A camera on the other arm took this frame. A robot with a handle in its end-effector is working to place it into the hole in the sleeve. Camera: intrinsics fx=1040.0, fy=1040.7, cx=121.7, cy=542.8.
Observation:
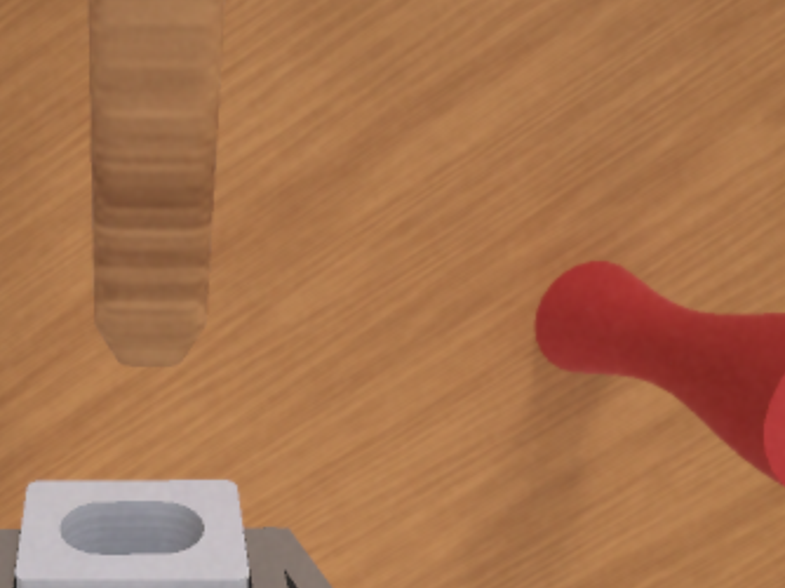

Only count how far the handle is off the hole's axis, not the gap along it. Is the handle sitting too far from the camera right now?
Yes
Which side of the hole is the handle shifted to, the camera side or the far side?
The far side, 12 mm.
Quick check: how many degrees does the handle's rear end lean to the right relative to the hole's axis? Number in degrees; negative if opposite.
0.7
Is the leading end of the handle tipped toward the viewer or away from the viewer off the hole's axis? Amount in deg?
Away, 1.2°
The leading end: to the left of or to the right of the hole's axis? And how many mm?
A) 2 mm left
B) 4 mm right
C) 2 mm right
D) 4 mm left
C
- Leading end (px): (149, 358)
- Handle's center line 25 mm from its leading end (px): (154, 92)
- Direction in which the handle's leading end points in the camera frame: [0.00, 0.78, 0.63]
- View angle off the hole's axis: 53.3°
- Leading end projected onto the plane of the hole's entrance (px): (149, 458)
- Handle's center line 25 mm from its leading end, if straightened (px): (151, 90)
